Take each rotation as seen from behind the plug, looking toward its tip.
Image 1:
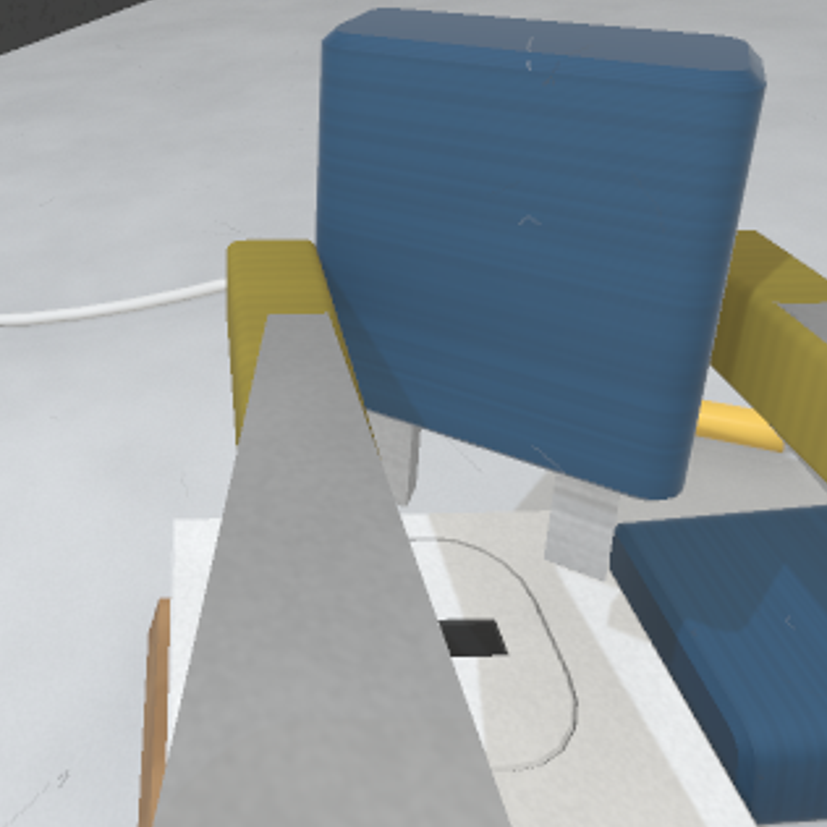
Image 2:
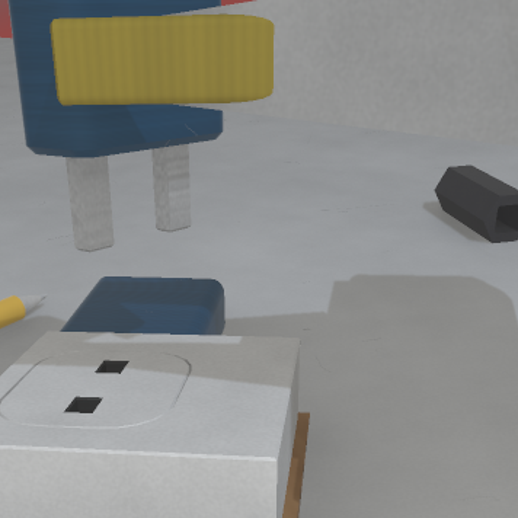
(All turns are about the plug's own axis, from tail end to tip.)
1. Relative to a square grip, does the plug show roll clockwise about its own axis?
yes
